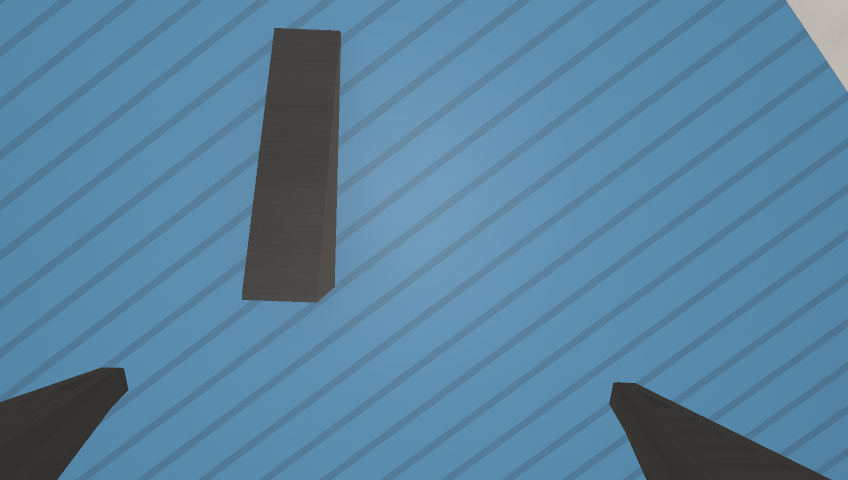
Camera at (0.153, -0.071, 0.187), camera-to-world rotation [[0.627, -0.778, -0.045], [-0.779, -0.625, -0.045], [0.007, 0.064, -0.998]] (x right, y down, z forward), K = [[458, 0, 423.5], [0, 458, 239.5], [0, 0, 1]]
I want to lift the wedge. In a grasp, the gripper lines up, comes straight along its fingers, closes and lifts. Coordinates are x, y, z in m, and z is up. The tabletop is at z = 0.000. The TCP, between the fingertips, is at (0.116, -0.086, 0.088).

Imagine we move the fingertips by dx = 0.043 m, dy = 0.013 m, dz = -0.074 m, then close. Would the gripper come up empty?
Yes.
